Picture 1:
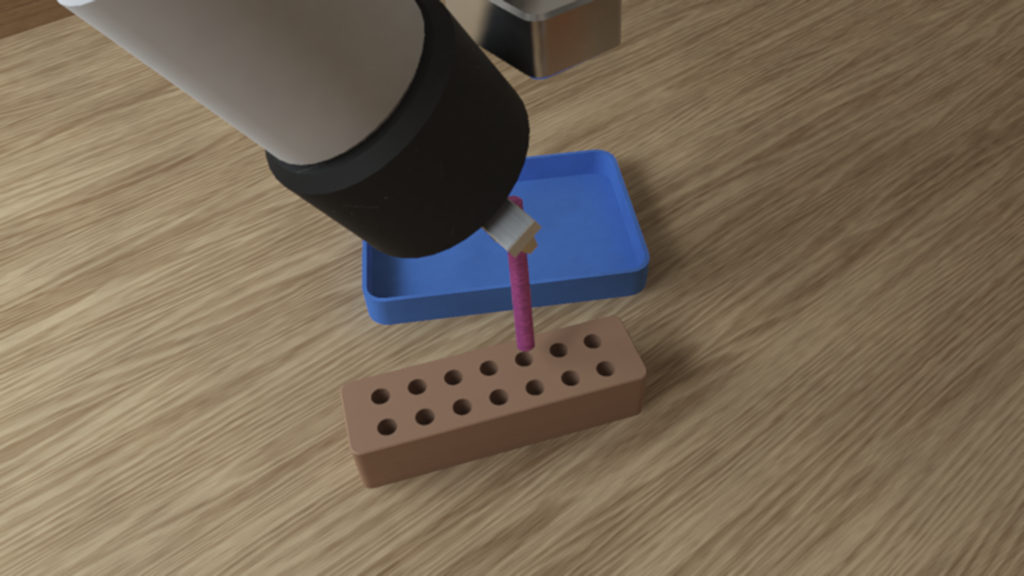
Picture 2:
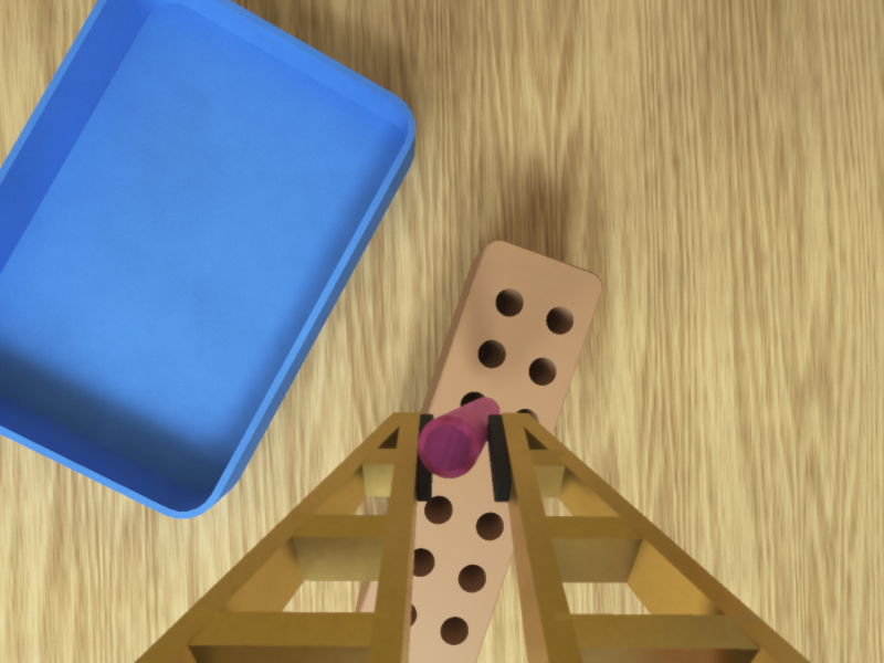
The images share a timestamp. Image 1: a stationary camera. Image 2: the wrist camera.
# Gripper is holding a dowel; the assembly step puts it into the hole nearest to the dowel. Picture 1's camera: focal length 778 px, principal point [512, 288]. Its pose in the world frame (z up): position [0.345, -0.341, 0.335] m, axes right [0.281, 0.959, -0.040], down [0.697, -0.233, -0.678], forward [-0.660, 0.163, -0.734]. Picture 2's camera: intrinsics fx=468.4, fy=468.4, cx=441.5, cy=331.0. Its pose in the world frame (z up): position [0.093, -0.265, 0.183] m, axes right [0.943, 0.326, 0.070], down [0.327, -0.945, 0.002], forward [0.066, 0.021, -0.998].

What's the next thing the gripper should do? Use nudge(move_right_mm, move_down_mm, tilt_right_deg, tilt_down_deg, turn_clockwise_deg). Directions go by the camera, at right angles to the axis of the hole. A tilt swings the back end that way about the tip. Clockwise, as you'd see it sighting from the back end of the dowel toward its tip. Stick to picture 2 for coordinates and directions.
nudge(-2.1, 0.1, 13, 6, 0)
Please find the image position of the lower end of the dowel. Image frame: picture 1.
[526, 347]
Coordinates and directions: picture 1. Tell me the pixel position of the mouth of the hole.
[524, 359]
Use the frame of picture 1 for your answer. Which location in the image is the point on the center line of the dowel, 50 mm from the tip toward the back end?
[517, 257]
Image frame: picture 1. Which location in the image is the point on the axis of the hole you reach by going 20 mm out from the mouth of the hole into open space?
[523, 333]
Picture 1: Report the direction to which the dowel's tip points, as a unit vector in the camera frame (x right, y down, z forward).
[0.08, 0.84, 0.54]
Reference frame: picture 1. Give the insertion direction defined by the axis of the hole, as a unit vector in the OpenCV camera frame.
[0.04, 0.68, 0.73]
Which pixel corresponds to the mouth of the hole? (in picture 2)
[474, 405]
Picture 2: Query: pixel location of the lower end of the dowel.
[486, 411]
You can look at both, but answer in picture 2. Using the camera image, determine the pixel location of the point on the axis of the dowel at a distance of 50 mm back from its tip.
[468, 427]
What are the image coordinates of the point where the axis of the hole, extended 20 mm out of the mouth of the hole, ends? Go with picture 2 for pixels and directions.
[483, 417]
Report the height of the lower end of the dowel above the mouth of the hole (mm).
11.0 mm
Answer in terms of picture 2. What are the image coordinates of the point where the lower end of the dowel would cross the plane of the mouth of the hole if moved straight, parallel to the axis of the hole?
[480, 405]
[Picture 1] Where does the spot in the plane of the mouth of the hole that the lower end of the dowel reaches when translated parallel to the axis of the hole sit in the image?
[526, 361]
